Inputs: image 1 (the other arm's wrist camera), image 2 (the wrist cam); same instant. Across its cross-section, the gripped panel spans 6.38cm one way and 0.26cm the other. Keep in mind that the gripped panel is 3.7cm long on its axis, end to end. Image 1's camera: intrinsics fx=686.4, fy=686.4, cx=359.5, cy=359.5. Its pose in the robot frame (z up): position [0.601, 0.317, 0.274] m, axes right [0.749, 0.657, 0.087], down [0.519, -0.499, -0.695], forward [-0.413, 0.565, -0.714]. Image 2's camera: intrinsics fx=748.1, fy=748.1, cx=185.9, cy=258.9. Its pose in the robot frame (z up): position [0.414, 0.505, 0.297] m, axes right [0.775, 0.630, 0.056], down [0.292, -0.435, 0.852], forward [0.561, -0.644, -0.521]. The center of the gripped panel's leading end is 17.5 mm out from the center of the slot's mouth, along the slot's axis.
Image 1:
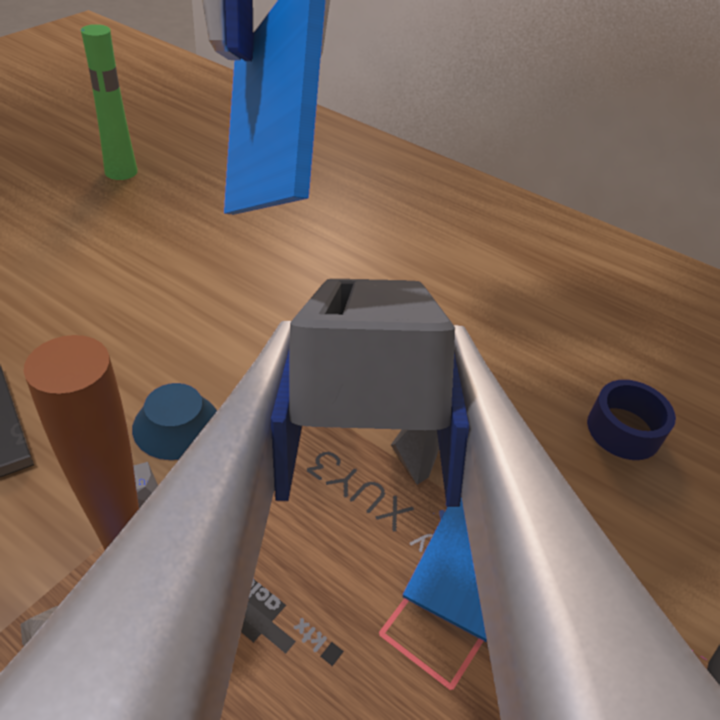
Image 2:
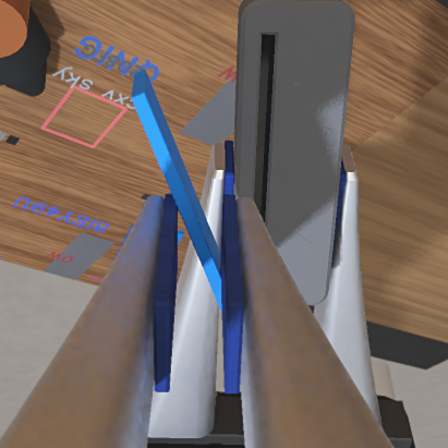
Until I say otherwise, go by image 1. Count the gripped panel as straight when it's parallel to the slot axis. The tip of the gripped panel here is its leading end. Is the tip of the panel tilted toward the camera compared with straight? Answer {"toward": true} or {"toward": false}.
{"toward": true}
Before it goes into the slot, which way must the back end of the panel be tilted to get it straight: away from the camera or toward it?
The back end must be tilted 3.8° toward the camera.
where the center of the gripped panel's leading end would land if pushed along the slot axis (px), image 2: [193, 176]
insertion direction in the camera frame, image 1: [-0.02, 0.98, 0.20]
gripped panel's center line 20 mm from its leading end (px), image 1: [265, 107]
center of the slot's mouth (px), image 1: [341, 293]
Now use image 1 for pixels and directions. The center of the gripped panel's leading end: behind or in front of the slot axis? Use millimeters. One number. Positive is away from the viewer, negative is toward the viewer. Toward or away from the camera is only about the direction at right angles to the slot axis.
-1
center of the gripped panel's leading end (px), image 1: [257, 208]
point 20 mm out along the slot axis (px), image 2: [268, 191]
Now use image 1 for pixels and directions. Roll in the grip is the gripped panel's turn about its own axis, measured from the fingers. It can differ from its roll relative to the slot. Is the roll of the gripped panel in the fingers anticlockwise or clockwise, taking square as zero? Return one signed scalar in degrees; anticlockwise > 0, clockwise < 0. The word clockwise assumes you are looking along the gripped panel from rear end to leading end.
22.3
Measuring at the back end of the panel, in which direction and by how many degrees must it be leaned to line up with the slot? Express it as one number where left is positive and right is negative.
+4.4°
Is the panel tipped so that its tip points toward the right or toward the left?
Its tip points toward the left.
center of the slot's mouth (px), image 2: [262, 165]
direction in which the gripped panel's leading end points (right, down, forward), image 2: [-0.05, -0.35, 0.94]
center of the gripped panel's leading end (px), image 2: [192, 199]
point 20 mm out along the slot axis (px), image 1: [343, 198]
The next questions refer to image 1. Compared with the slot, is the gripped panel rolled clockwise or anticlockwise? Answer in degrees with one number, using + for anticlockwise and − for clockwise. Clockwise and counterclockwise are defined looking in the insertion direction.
22.2
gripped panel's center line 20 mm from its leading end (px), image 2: [198, 225]
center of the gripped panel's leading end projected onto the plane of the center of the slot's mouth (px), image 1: [258, 293]
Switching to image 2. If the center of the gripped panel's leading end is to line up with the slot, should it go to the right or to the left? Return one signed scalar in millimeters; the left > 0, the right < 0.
-18
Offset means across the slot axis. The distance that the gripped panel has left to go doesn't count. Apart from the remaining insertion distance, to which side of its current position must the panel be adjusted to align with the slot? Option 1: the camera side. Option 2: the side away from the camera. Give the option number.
1
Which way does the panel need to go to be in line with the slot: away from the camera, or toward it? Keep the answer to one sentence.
It needs to go toward the camera.
